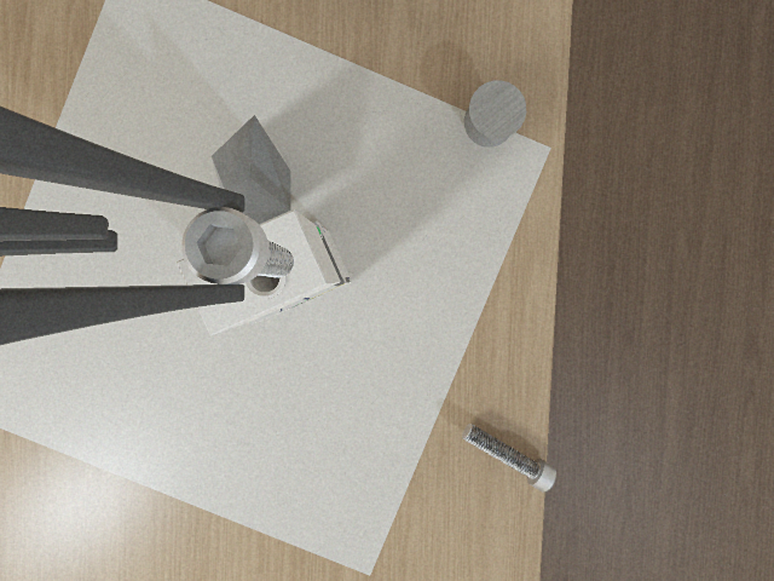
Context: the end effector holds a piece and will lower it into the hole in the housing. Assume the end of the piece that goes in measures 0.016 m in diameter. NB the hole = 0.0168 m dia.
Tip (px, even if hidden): [278, 262]
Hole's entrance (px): [263, 277]
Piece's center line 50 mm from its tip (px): [250, 254]
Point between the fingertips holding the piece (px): [235, 248]
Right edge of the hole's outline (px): [279, 277]
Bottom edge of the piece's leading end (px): [278, 276]
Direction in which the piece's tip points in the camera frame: [-0.01, 0.00, 1.00]
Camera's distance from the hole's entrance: 25.8 cm
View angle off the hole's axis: 14.4°

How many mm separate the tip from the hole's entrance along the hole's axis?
Can't tell exactly when looking along the axis: roughly 3 to 30 mm. A side view would settle it.
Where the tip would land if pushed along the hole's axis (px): [286, 263]
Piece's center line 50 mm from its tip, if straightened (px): [250, 258]

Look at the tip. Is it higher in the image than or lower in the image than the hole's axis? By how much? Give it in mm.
Higher, 7.6 mm

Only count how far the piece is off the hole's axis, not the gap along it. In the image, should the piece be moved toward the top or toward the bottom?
Bottom

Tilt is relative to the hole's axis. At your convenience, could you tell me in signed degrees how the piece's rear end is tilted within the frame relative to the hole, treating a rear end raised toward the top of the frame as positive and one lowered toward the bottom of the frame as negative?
+2.1°

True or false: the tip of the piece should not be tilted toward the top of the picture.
False
